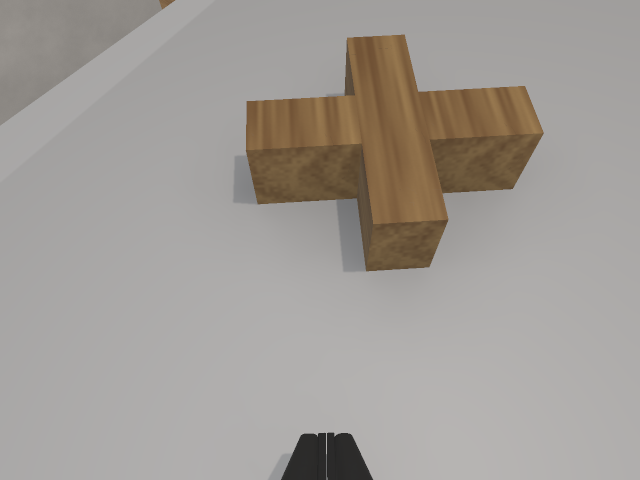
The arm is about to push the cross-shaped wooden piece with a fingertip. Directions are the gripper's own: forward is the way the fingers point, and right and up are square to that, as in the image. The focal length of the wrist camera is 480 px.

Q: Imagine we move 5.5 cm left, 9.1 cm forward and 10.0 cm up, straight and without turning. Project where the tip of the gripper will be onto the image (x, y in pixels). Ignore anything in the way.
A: [179, 64]

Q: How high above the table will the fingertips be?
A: 3.8 cm

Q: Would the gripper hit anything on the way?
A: No.

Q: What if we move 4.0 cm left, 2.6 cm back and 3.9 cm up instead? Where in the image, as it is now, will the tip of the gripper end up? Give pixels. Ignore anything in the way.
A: [117, 375]

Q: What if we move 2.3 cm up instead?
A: [325, 370]
